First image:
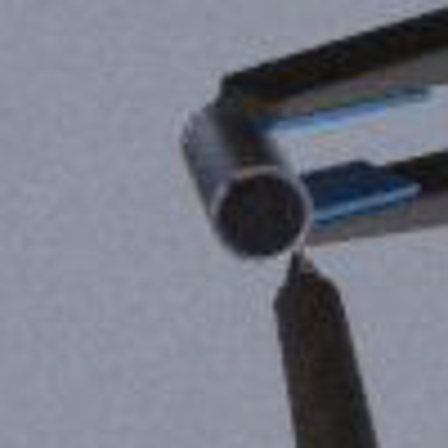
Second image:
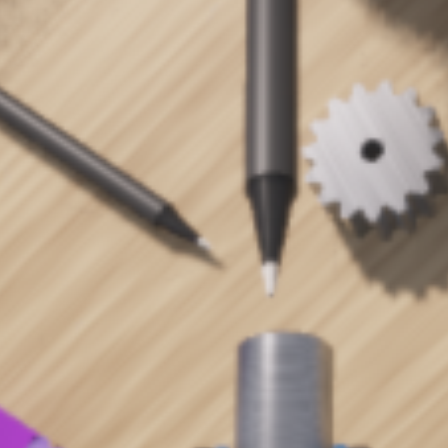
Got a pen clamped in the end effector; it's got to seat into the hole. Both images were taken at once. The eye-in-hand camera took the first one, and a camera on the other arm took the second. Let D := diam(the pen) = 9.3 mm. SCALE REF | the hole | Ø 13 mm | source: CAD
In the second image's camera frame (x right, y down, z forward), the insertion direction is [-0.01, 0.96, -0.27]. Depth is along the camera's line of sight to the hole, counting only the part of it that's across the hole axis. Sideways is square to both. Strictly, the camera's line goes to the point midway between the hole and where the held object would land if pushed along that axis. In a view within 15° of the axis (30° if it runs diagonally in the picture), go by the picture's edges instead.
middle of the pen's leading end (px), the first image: [296, 248]
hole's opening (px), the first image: [262, 215]
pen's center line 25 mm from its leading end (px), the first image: [311, 320]
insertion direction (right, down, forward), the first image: [-0.12, -0.46, 0.88]
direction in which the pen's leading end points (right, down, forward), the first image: [-0.01, -0.47, 0.88]
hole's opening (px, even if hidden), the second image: [284, 349]
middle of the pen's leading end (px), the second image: [270, 295]
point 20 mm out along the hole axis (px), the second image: [286, 235]
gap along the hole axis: 7 mm
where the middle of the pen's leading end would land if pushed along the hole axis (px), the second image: [270, 339]
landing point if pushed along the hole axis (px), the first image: [286, 230]
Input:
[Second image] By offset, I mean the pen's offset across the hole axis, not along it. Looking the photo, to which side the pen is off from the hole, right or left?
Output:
Left
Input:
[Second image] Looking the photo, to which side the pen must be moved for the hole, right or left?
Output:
Right
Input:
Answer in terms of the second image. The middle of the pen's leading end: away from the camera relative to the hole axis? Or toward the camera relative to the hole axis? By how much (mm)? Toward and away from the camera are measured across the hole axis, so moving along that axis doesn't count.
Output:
toward, 4 mm
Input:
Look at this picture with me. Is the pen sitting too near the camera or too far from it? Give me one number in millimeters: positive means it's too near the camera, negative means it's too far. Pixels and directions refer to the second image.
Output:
+4 mm
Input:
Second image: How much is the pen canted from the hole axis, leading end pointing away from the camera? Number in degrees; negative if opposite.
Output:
-7
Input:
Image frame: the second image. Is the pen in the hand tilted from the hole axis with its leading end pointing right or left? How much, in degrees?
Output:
right, 1°
